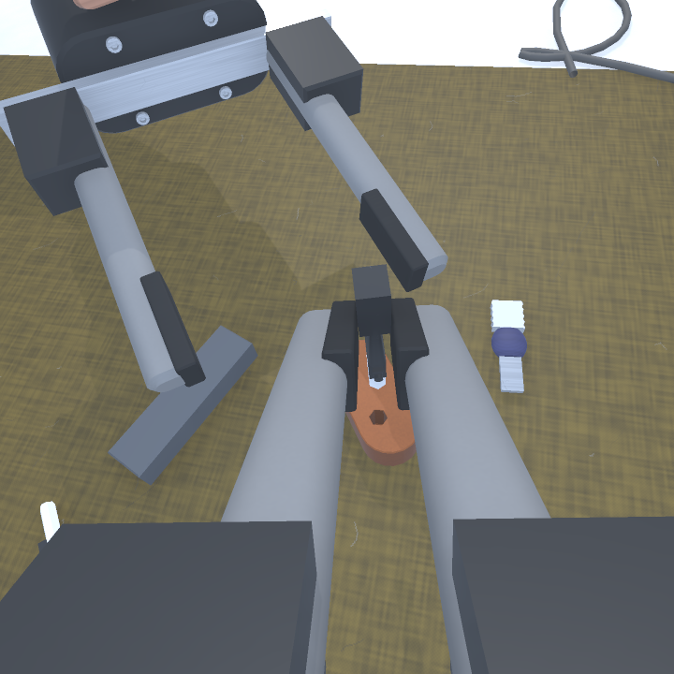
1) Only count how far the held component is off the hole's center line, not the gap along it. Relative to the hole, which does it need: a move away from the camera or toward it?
away
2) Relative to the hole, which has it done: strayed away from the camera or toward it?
toward
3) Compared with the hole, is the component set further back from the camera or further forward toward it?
Further forward
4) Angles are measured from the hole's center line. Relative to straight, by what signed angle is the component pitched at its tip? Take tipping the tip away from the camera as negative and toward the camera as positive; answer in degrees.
-2.4°
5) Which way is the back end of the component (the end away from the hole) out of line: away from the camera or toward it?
Toward it
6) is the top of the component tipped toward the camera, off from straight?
yes
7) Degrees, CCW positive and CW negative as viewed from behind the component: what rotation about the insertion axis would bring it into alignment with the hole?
19.0°
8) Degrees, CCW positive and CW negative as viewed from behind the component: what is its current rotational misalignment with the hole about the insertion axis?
-19.0°
